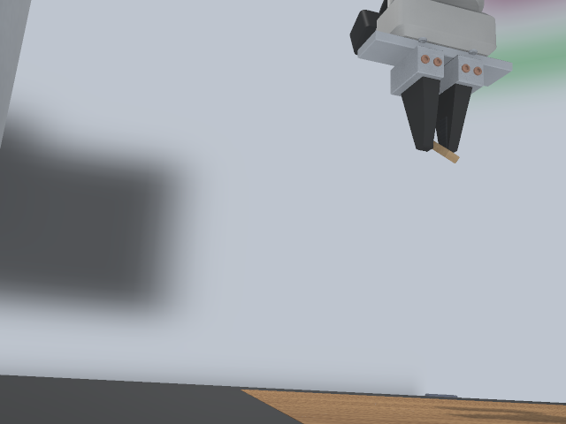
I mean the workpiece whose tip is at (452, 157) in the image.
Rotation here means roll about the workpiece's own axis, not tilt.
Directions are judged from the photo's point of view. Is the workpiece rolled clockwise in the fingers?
Yes

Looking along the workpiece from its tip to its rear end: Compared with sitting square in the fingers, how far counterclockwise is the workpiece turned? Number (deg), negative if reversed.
-19

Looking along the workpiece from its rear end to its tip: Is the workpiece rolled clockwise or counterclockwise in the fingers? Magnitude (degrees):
Counterclockwise, 19°
